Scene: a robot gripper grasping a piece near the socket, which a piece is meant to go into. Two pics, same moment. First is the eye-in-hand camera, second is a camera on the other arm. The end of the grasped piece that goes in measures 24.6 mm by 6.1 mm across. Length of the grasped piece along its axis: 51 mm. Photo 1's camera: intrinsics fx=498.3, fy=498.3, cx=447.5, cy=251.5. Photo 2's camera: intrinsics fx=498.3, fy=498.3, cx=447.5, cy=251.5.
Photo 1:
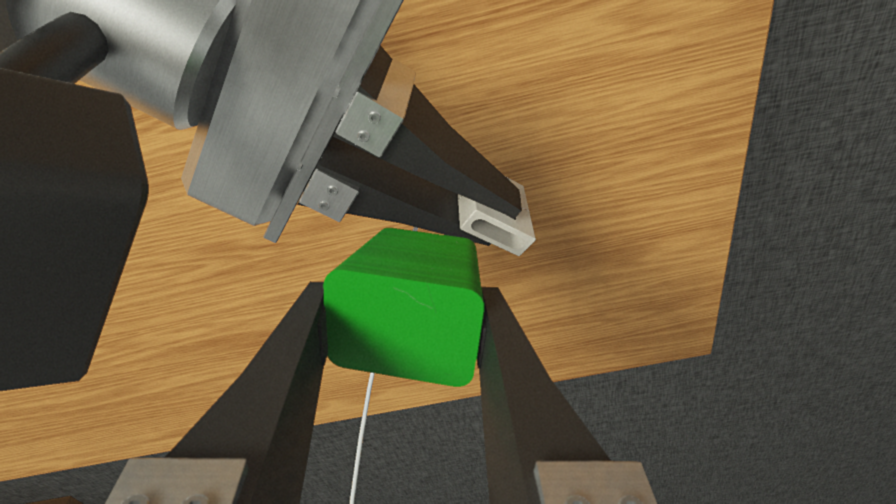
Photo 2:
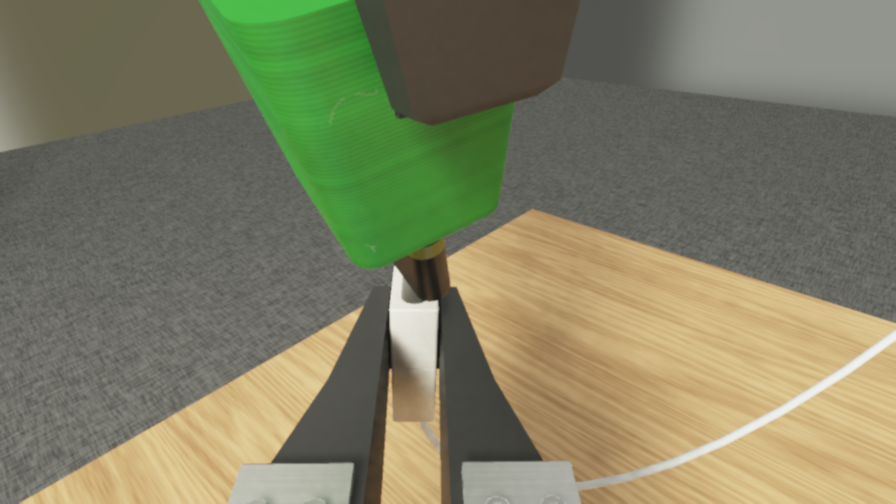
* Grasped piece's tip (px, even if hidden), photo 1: (434, 243)
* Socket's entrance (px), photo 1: (498, 234)
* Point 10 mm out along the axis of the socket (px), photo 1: (501, 251)
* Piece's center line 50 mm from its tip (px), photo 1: (401, 329)
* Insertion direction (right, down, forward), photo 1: [-0.03, -0.69, 0.73]
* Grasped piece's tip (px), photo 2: (408, 257)
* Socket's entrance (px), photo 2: (415, 276)
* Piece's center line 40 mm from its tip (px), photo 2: (355, 34)
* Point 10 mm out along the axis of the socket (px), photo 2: (415, 241)
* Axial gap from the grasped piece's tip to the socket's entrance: 23 mm
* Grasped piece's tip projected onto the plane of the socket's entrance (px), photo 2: (408, 355)
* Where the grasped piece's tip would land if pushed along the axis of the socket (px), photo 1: (433, 201)
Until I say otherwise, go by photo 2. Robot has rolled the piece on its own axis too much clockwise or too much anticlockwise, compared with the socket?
anticlockwise
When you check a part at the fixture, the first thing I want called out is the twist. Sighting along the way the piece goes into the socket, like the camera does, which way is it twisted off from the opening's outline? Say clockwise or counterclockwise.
counterclockwise
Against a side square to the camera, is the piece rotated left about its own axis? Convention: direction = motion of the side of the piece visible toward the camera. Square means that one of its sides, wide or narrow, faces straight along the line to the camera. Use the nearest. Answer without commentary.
No
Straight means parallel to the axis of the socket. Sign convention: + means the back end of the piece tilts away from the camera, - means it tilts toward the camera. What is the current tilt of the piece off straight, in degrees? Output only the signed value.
-17
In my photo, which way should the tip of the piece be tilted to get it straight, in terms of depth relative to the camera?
Toward the camera
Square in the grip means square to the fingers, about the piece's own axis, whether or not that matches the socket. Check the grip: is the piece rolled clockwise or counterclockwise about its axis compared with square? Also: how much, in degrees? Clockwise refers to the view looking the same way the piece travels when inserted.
Clockwise, 1°
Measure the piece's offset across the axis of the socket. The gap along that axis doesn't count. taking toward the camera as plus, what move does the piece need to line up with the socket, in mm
-30 mm
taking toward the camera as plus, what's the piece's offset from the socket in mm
+30 mm
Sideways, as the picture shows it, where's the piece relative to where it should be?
Too far left
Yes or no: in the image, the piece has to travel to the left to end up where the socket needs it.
No
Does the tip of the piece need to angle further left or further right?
Further left
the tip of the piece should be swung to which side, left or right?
left
